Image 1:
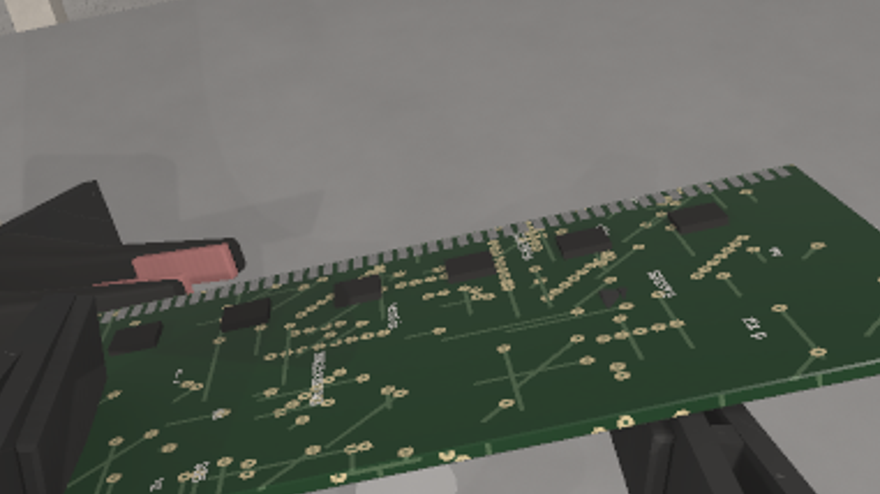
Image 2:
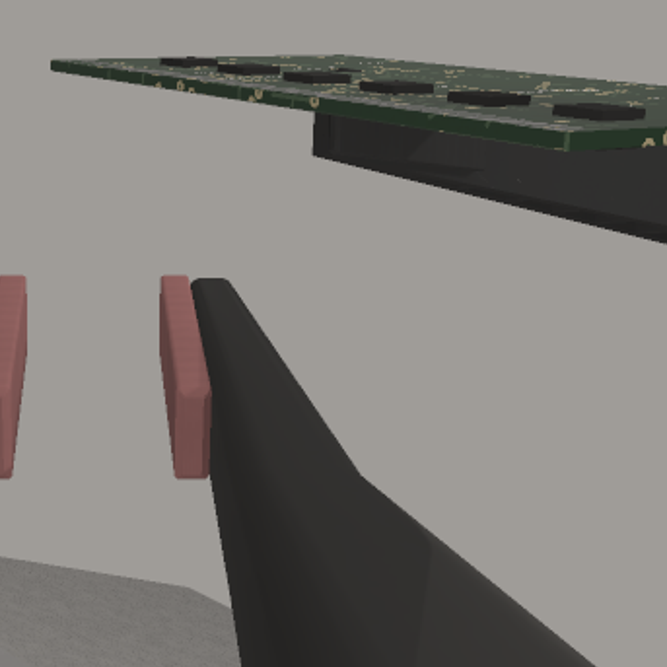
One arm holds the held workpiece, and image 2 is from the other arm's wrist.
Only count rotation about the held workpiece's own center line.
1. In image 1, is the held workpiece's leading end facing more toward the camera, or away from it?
away
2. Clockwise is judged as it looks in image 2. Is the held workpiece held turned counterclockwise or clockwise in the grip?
clockwise
